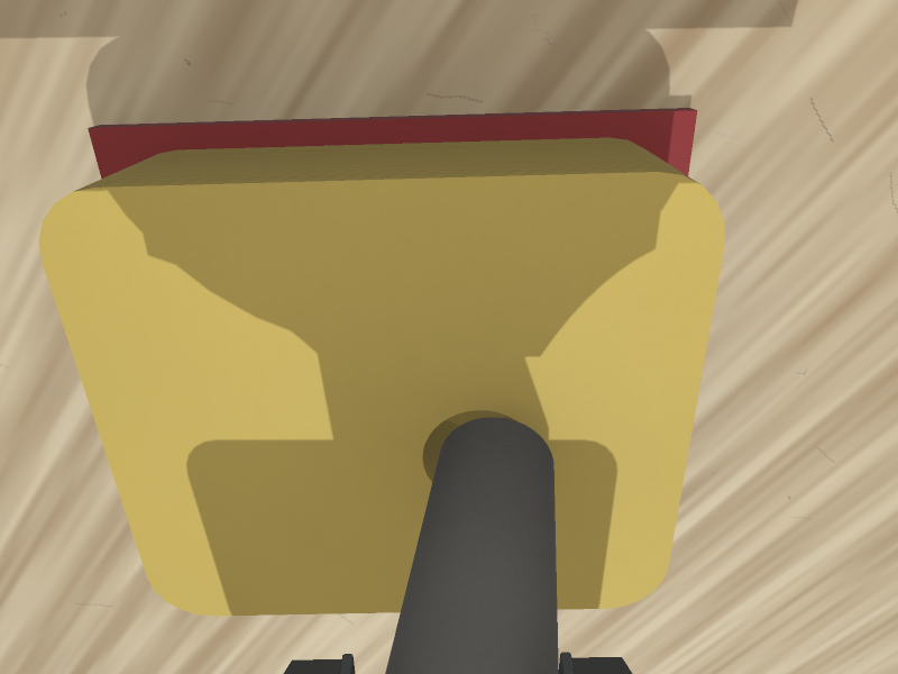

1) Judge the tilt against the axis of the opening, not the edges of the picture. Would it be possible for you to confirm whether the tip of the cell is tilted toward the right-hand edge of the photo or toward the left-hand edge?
It is tilted toward the right-hand edge.
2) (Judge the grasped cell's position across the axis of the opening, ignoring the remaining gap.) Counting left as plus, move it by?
2.6 mm
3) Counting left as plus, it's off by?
-2.6 mm
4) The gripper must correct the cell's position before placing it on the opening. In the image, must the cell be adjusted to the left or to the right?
To the left
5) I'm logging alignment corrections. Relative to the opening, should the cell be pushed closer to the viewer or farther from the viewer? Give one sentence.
It should be pushed farther from the viewer.
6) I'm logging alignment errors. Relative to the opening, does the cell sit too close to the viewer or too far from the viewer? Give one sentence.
It sits too close to the viewer.
